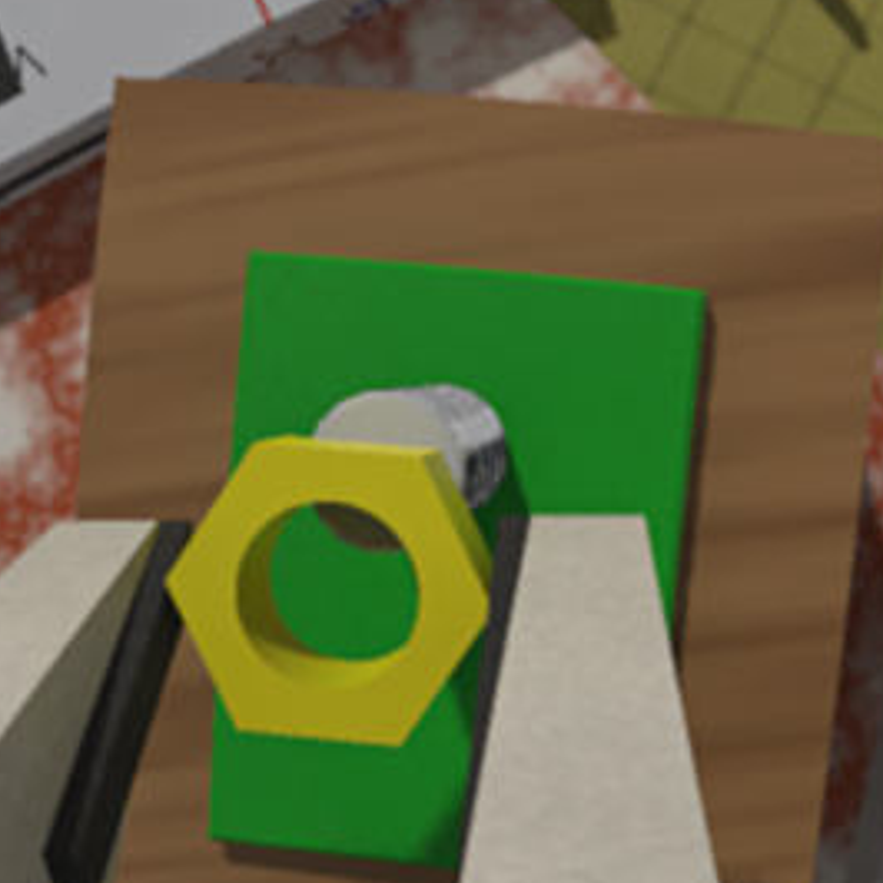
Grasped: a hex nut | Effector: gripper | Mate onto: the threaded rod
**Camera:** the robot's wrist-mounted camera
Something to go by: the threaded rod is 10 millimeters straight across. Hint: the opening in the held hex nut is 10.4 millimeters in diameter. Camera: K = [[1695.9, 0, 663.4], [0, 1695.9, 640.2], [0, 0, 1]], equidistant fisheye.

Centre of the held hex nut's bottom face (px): (354, 576)
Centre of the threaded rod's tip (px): (383, 472)
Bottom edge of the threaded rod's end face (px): (384, 552)
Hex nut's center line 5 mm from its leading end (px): (338, 587)
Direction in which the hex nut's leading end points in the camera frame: [0.00, -0.16, 0.99]

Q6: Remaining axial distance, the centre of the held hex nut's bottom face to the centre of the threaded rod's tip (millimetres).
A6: Can't tell exactly when looking along the axis: roughly 0 to 6 mm. A side view would help.
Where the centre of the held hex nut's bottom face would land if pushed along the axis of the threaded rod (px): (354, 575)

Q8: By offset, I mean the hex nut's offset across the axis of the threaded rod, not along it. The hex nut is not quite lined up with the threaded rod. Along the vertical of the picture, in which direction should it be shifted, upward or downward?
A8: Upward

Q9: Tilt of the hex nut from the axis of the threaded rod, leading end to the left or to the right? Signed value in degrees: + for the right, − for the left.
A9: -1
